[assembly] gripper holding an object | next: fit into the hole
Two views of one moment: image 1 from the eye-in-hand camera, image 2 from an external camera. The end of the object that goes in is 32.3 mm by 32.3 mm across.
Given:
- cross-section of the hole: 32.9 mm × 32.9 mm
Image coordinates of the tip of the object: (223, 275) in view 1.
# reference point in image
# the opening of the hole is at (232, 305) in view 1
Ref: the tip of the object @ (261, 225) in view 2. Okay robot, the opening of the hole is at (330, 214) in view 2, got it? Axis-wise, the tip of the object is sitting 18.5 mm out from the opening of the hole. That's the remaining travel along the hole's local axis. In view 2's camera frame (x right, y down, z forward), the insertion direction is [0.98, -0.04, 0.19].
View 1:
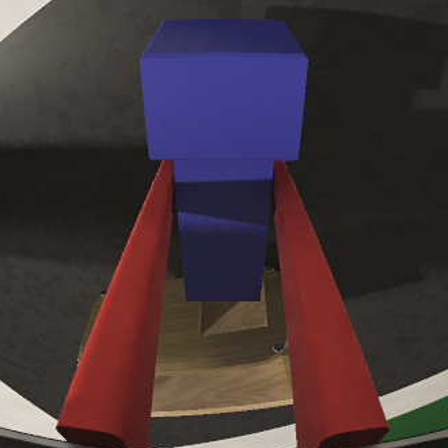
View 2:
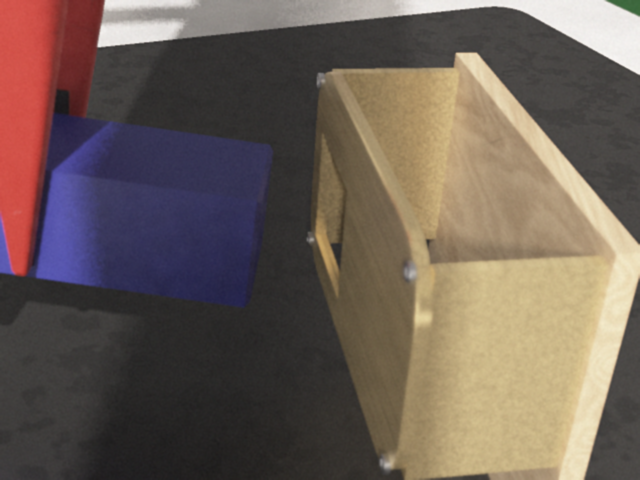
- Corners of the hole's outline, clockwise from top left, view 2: (322, 132), (347, 190), (337, 299), (315, 234)
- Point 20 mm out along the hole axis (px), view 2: (256, 217)

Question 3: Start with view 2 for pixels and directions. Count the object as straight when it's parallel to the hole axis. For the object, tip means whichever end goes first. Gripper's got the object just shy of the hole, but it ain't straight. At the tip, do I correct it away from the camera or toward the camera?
Away

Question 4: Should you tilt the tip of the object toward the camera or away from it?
away

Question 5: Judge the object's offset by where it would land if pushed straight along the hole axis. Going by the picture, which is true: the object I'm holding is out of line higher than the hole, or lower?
lower
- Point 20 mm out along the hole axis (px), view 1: (222, 277)
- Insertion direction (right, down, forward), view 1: [0.24, 0.86, 0.46]

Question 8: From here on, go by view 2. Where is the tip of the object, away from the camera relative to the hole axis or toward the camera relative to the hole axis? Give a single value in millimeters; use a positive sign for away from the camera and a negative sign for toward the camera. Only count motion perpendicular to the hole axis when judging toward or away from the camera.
+1.3

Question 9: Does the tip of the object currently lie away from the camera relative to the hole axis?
Yes
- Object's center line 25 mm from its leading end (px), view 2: (169, 211)
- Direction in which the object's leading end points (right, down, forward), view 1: [0.00, 0.84, 0.54]
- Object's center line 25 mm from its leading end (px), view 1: (223, 236)
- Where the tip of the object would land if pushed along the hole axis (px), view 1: (232, 301)

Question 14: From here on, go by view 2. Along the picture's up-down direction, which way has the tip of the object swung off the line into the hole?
Downward

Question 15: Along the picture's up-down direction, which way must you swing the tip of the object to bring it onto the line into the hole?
Upward
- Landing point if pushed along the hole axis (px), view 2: (329, 222)

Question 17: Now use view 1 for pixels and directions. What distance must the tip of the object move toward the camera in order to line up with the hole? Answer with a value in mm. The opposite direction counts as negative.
+2.5
